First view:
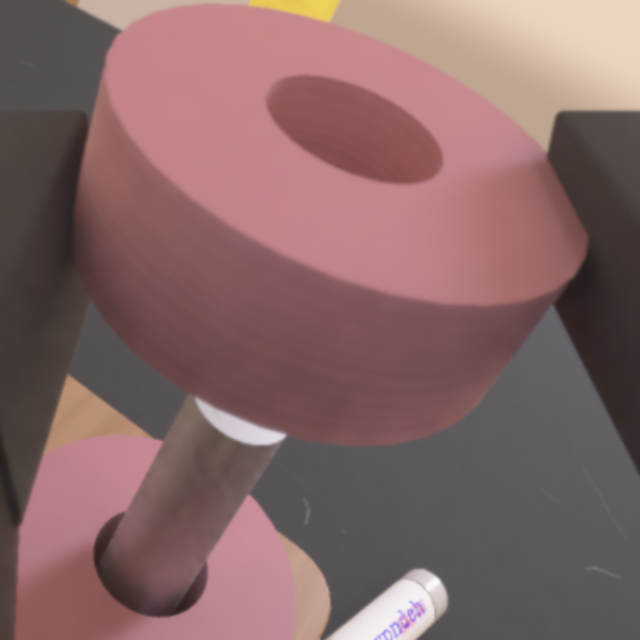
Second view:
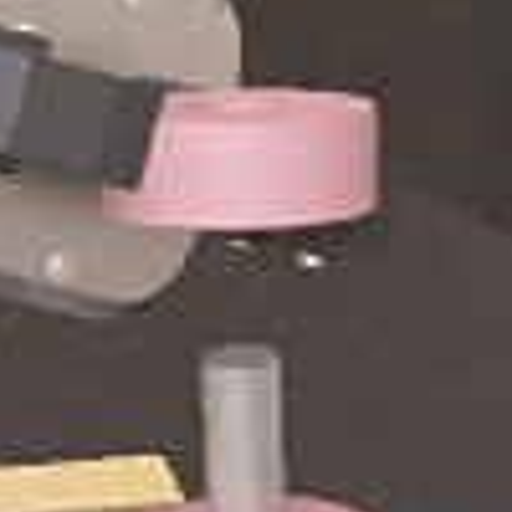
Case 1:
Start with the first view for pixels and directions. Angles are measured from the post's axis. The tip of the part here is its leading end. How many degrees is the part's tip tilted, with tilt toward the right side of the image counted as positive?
3°
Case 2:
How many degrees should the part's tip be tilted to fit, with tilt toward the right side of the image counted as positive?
-3°
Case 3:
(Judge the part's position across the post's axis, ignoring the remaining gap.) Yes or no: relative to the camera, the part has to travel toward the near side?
No
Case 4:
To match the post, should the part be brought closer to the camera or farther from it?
Farther
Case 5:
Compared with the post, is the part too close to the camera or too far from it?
Too close
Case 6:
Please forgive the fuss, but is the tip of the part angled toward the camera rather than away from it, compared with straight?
No
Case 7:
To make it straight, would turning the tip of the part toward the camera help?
Yes
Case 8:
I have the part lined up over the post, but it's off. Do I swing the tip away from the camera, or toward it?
Toward the camera.
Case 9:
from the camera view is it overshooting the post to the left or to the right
to the left
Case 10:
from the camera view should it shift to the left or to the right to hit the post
to the right
